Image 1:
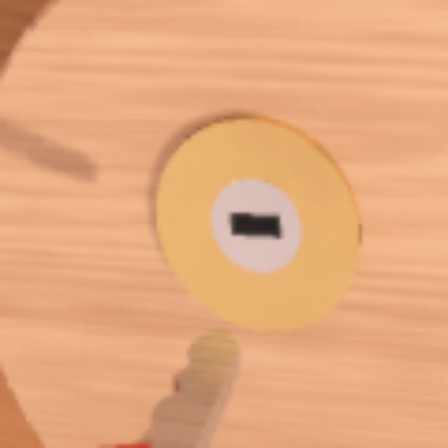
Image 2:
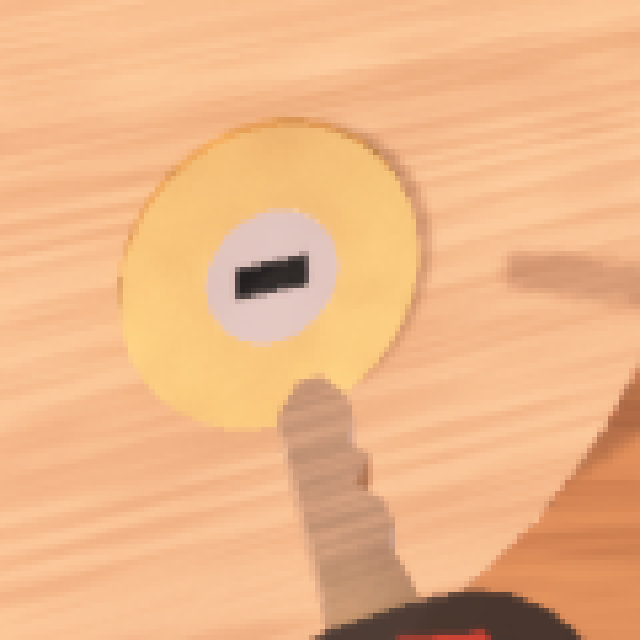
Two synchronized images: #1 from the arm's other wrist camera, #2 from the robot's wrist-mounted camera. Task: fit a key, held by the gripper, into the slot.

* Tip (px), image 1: (220, 340)
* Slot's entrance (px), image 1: (255, 225)
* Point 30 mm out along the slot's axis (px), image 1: (204, 384)
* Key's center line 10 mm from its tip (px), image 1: (196, 392)
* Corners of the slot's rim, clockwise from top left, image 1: (229, 212), (280, 215), (282, 238), (231, 235)
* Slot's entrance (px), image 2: (272, 276)
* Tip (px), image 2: (310, 391)
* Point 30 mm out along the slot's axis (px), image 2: (325, 492)
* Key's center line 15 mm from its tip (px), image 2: (352, 536)
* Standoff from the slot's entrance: 20 mm
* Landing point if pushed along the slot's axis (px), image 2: (276, 257)
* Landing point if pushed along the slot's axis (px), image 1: (253, 237)
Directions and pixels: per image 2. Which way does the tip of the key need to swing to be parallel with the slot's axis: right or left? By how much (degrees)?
1° right
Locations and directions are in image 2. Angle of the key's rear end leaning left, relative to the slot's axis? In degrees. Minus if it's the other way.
-1
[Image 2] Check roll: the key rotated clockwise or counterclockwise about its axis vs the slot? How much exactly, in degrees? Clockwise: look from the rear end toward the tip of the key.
0°
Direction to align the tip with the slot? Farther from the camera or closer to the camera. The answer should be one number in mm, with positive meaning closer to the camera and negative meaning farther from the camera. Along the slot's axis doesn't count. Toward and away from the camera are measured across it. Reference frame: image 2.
-2
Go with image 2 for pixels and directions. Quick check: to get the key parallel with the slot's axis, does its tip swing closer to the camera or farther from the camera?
Farther
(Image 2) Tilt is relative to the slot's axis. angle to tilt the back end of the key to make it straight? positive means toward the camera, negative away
+6°
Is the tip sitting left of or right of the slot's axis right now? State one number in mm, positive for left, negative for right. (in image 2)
-1
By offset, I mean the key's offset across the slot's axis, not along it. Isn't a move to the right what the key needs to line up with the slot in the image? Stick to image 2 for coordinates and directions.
No
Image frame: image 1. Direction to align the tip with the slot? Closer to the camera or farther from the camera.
Closer
